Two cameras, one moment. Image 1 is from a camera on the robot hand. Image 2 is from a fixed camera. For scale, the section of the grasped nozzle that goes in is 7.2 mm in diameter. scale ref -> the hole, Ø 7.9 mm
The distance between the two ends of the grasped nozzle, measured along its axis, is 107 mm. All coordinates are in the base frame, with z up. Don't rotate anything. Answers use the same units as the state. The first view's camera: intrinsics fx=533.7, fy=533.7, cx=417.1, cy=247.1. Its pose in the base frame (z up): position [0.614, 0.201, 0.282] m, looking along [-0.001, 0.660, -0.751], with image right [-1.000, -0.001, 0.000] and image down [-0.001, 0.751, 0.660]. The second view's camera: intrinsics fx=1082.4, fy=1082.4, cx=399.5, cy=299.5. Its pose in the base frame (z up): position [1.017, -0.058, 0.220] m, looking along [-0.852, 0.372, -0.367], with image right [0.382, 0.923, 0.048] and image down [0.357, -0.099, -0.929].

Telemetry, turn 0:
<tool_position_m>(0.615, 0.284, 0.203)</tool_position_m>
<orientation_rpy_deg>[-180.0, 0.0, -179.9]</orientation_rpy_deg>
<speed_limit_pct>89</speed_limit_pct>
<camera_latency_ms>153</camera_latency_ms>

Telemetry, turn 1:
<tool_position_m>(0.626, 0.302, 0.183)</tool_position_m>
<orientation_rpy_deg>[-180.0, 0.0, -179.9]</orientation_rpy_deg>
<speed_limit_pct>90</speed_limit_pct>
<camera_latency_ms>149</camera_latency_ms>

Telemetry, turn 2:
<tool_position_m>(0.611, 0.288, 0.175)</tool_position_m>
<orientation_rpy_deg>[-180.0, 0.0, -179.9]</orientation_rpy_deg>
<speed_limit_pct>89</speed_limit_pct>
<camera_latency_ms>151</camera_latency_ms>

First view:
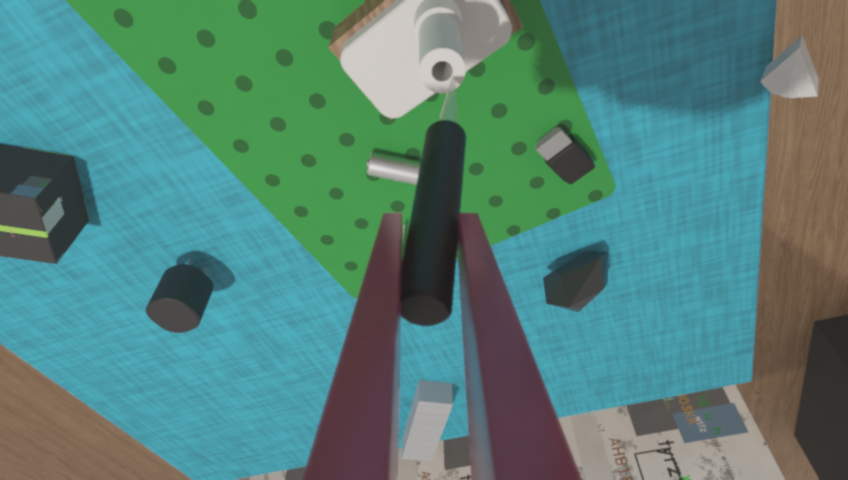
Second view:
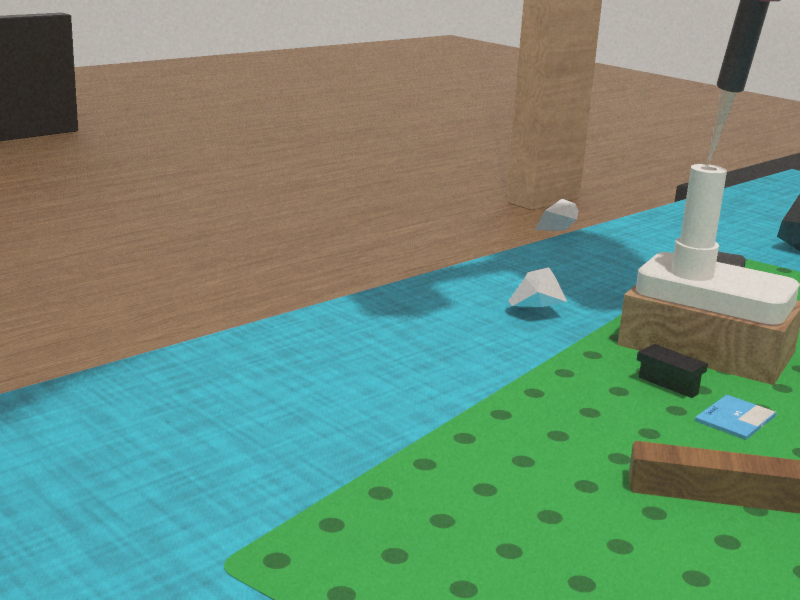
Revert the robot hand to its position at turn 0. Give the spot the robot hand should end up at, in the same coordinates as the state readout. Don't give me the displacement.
(0.615, 0.284, 0.203)
